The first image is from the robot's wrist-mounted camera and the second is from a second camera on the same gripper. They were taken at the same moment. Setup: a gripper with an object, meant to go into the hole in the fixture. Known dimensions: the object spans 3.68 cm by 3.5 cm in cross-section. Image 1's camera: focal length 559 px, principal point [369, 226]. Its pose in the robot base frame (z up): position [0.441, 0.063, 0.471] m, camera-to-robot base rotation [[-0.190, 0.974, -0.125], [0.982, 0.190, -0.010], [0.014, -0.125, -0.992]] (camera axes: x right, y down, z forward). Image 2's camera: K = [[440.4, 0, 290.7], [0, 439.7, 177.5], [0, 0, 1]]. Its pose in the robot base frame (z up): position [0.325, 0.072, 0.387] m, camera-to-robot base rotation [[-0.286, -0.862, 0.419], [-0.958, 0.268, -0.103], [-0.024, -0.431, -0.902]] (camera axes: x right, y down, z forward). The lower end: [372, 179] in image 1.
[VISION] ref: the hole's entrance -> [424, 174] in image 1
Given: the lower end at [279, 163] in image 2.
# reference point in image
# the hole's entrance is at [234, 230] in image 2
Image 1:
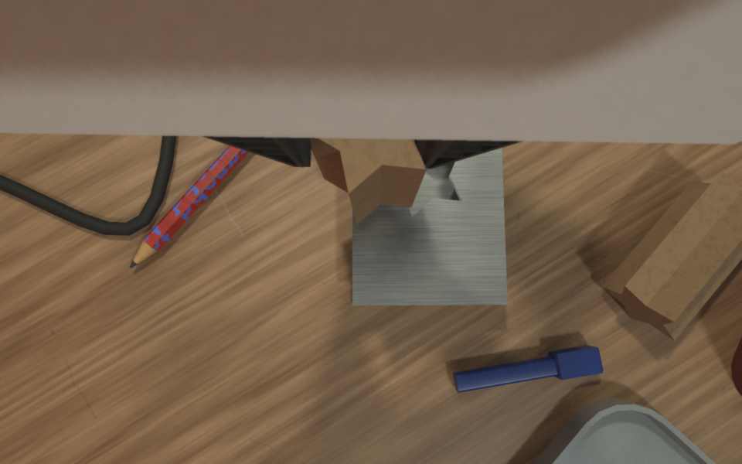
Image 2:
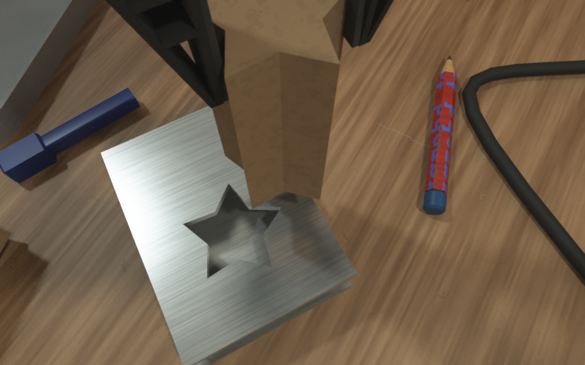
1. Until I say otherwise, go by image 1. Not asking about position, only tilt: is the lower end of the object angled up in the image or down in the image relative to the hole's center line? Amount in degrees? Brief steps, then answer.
Lower end at [372, 179]
50 mm back along its center line: [371, 145]
If it were straight, that would be at [375, 146]
The difference has a component of 0.2 px up in the image
At about 3.12 px/mm, that's 0.2 / 3.12 = 0.1 mm
Its top leans asin(0.1 / 50) = 0° that way
Final answer: 0°
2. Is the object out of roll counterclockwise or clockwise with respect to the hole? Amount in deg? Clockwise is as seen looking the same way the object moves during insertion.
Clockwise, 1°
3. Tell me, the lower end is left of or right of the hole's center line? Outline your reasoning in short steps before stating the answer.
Lower end at [372, 179], hole at [424, 174]
Gap along the axis ≈ 21.9 mm
Pushed straight in, it lands at [371, 189]
Its miss has a component of 53.7 px left
Scale that way ≈ 2.27 px/mm
Offset = 53.7 / 2.27 = 23.7 mm
Final answer: Left
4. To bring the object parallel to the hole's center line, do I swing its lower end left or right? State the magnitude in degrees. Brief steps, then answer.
Lower end at [372, 179]
50 mm back along its center line: [371, 145]
If it were straight, that would be at [375, 146]
The difference has a component of 4.2 px left
At about 3.2 px/mm, that's 4.2 / 3.2 = 1.3 mm
Its top leans asin(1.3 / 50) = 1° that way, so its lower end points right
Final answer: Left, 1°
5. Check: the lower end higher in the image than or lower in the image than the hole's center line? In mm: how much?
Lower, 6.8 mm
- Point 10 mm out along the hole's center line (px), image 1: [427, 169]
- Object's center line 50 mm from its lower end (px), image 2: [274, 67]
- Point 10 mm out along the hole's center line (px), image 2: [230, 221]
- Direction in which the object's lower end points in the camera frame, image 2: [0.00, 0.44, 0.90]
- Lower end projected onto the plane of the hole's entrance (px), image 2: [282, 189]
